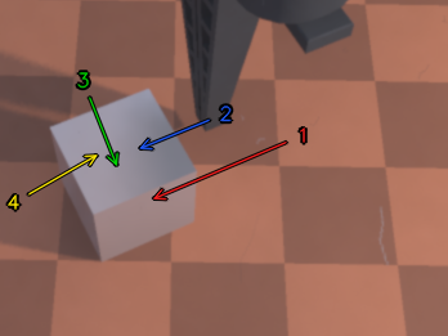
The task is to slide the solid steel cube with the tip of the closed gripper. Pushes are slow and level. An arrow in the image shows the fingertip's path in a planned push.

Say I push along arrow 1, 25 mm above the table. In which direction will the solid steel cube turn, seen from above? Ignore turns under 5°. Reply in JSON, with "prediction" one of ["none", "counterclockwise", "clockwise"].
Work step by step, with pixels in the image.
The push goes from (286, 142) to (154, 198).
In the image, it goes mostly left.
The center of mass is at (124, 176).
The push's line passes below the center of mass.
Pushing left, below the center of mass, turns it clockwise.
Answer: {"prediction": "clockwise"}
